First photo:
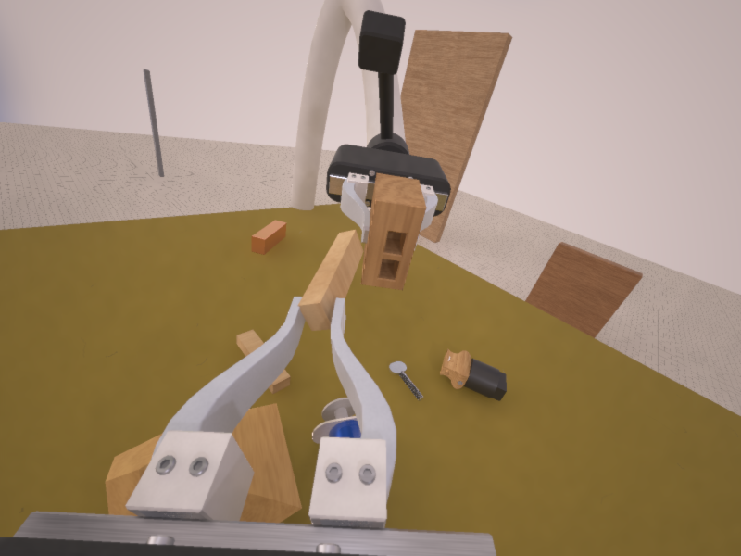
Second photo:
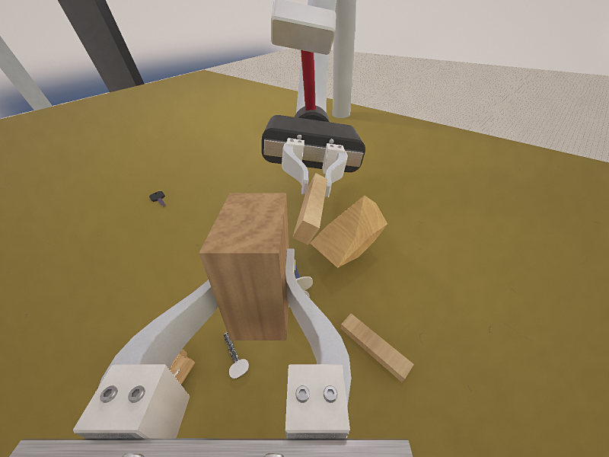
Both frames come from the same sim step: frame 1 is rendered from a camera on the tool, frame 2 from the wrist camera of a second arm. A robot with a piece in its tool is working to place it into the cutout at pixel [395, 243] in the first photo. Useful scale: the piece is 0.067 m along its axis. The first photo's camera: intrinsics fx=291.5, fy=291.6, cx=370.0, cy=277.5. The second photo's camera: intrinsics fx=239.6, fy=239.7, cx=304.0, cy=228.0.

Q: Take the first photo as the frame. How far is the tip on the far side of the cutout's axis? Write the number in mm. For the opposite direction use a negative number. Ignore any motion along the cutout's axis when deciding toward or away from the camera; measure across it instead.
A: -0.8
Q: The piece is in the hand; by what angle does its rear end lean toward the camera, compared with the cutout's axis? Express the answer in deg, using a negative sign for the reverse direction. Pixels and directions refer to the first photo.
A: 1
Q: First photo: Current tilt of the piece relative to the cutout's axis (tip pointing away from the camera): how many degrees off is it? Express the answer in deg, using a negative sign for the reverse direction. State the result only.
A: 1
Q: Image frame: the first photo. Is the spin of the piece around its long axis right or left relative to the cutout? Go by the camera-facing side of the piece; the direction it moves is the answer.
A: Left
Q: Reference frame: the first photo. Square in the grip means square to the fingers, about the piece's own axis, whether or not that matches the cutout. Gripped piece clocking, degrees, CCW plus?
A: +18°
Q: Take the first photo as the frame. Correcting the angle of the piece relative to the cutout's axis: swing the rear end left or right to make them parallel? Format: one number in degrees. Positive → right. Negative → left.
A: 8
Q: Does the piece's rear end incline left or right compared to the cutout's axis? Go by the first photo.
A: Left
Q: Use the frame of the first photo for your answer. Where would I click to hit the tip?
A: (351, 242)
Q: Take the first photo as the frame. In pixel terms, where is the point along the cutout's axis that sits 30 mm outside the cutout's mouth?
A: (396, 272)
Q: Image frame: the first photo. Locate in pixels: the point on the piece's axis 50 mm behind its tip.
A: (327, 292)
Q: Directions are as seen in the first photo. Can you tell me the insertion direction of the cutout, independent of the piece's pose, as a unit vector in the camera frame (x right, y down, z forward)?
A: [0.03, -0.61, 0.79]
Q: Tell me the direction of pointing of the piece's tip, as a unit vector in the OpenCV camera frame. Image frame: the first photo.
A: [0.18, -0.59, 0.79]
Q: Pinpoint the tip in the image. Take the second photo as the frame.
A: (305, 233)
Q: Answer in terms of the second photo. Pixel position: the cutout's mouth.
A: (260, 231)
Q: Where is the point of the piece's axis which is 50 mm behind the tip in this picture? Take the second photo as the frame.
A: (314, 193)
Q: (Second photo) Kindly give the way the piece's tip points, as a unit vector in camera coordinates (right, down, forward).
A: [-0.15, 0.60, -0.79]
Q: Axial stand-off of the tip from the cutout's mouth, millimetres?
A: 1.8 mm
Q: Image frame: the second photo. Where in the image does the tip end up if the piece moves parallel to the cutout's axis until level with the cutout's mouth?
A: (305, 235)
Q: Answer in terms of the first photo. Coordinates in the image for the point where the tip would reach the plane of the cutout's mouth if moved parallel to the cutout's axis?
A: (351, 240)
